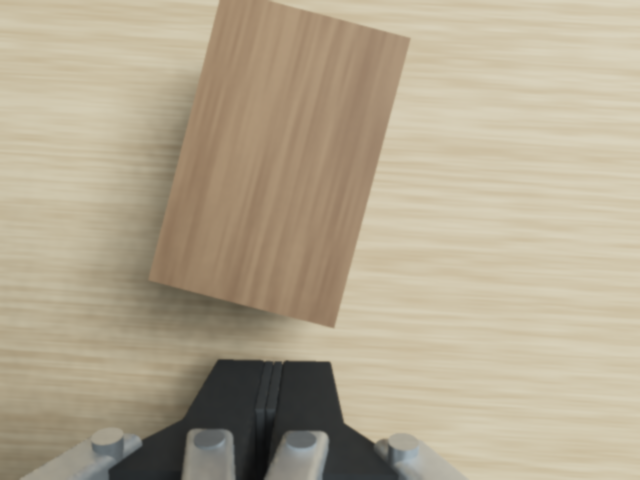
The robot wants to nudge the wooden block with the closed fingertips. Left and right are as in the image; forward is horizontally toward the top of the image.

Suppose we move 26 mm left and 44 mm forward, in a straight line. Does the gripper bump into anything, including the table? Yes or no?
Yes

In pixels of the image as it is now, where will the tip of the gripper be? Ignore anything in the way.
(149, 200)

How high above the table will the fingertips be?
6 mm
